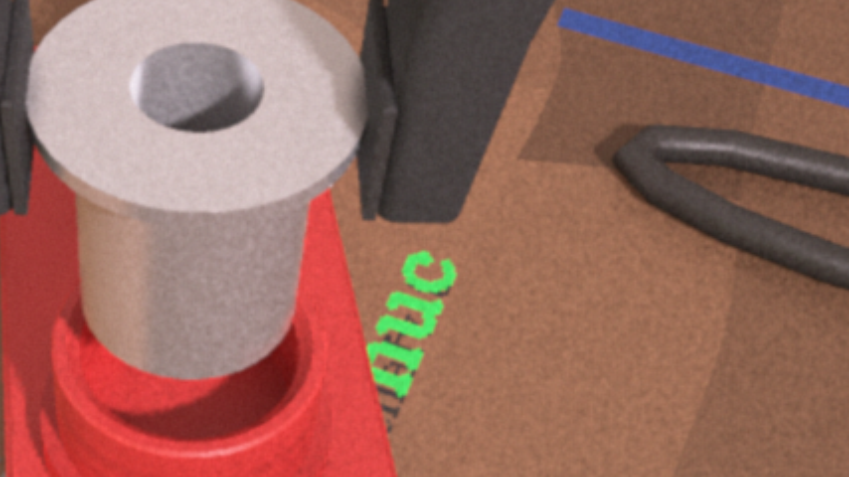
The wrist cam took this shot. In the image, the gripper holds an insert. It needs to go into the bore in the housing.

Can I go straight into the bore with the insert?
Yes. It's lined up and straight, so slide it straight in.
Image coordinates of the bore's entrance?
(189, 339)
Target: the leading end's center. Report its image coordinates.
(188, 292)
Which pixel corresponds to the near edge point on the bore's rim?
(185, 431)
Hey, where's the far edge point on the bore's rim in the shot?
(193, 255)
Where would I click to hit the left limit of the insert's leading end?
(81, 288)
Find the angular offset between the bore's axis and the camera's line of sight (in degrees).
38
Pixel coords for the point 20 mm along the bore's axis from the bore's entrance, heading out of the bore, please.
(194, 216)
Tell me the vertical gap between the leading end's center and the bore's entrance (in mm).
8.1
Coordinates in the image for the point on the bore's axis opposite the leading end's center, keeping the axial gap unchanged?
(191, 292)
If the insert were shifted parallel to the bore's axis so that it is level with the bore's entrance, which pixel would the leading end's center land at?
(186, 338)
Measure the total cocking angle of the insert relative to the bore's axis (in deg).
0
